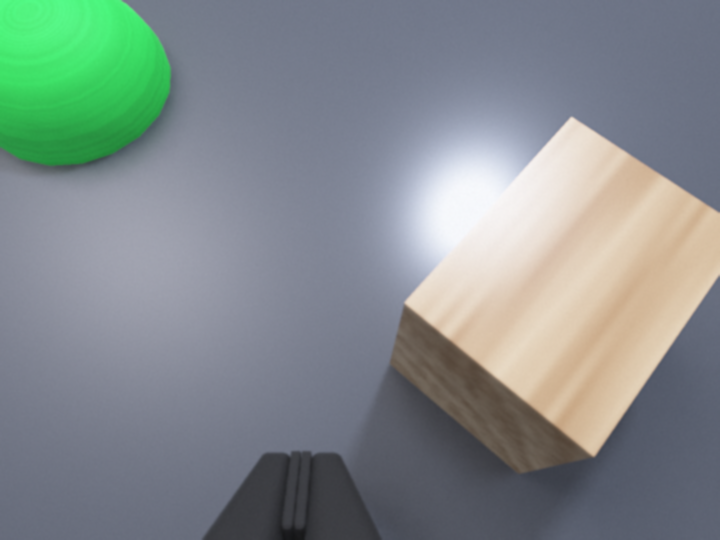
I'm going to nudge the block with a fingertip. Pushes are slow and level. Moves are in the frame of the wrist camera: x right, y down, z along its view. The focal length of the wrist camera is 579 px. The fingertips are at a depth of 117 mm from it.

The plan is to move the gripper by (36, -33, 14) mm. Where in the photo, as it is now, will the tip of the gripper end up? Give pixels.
(469, 309)

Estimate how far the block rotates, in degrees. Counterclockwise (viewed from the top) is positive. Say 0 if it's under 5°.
-15
